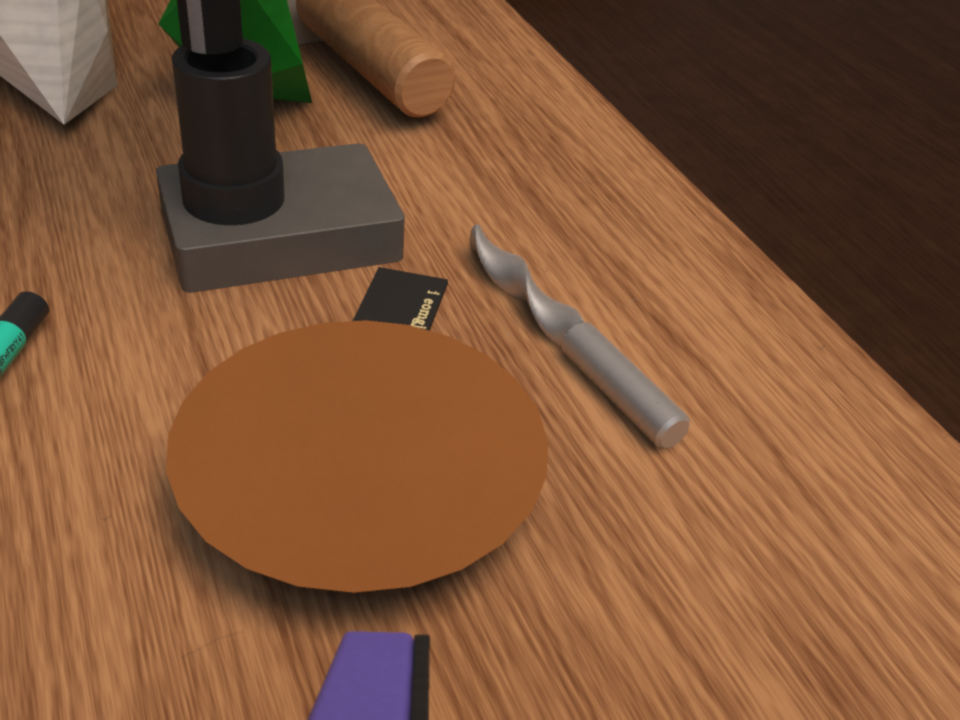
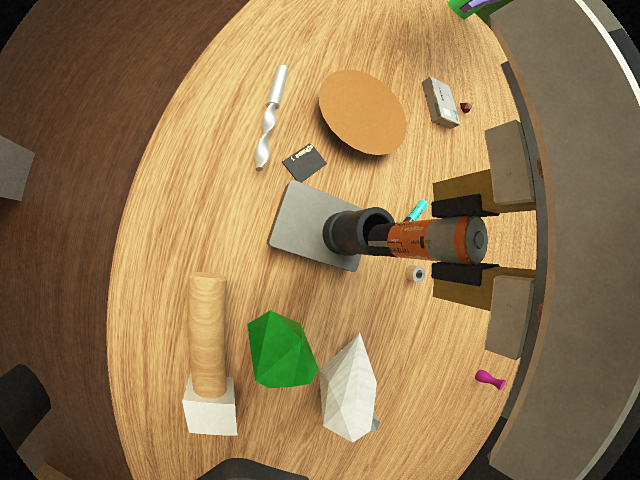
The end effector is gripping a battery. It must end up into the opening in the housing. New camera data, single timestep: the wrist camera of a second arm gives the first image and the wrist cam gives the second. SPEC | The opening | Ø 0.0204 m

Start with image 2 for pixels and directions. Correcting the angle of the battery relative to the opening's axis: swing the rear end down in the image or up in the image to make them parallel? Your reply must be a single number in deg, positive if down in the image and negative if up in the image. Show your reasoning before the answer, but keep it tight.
Leading end at (380,240)
50 mm back along its center line: (447,240)
If it were straight, that would be at (447,240)
The difference has a component of 0.0 px up in the image
At about 2.44 px/mm, that's 0.0 / 2.44 = 0.0 mm
Its rear end leans asin(0.0 / 50) = 0° that way
Answer: 0
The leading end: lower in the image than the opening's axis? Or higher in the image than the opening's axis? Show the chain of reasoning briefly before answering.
Leading end at (380,240), opening at (378,231)
Gap along the axis ≈ 2.5 mm
Pushed straight in, it lands at (378,240)
Its miss has a component of 8.6 px down in the image
Scale that way ≈ 1.68 px/mm
Offset = 8.6 / 1.68 = 5.1 mm
Answer: lower
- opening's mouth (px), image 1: (221,56)
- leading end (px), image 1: (212,42)
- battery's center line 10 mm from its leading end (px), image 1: (209,10)
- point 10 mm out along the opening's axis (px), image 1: (218,24)
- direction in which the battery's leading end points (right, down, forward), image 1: [-0.07, 0.76, 0.65]
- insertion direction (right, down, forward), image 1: [-0.07, 0.76, 0.65]
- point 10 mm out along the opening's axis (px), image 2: (388,230)
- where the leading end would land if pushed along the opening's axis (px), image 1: (213,49)
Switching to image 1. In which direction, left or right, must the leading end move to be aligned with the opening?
right
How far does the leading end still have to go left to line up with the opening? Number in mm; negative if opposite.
-2.3
